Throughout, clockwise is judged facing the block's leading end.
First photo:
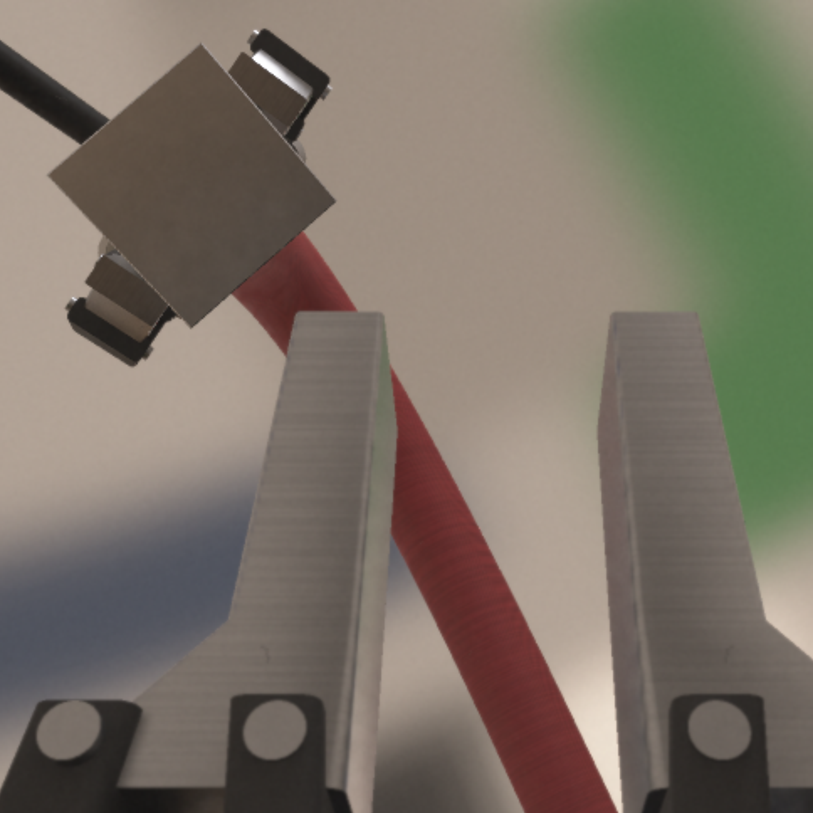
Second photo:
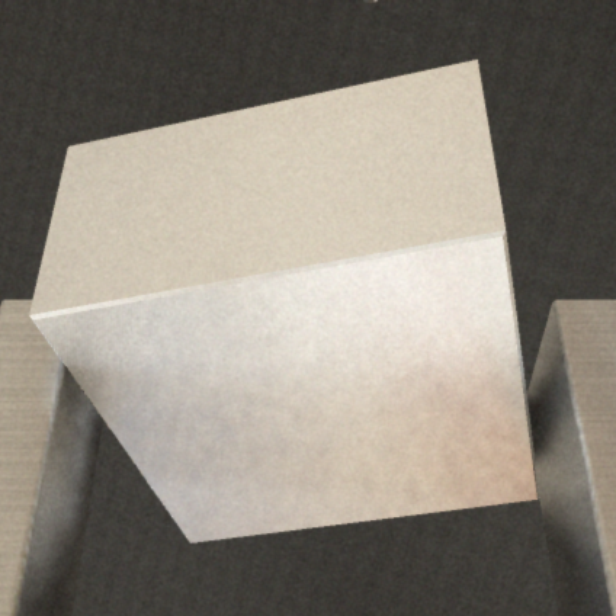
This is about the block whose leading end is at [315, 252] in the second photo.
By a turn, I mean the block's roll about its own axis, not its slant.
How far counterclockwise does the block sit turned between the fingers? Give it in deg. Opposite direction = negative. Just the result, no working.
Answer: -14
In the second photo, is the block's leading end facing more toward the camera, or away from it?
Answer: Away
